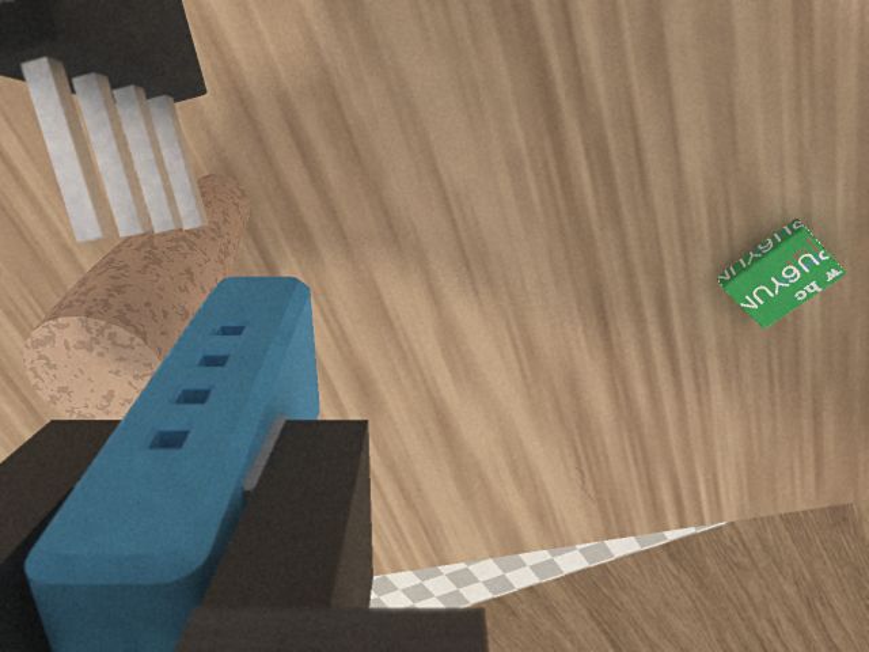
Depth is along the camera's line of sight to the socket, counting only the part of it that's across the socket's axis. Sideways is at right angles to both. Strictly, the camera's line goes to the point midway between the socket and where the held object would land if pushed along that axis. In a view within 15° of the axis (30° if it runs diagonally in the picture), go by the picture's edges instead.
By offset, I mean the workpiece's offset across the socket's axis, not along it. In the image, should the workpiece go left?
No
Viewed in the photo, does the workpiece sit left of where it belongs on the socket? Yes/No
Yes
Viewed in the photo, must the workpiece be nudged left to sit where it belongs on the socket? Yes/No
No
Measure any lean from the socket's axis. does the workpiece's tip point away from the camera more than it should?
no
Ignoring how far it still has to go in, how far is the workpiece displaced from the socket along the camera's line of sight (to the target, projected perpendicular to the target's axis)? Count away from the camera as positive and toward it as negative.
+4.1 mm
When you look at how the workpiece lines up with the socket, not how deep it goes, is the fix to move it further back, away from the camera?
No
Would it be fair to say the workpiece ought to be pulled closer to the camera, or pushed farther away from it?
pulled
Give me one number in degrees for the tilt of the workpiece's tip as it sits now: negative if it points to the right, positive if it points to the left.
-6°
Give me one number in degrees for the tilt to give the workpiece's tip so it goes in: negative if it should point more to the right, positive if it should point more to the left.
+6°
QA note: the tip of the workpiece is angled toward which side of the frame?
Right
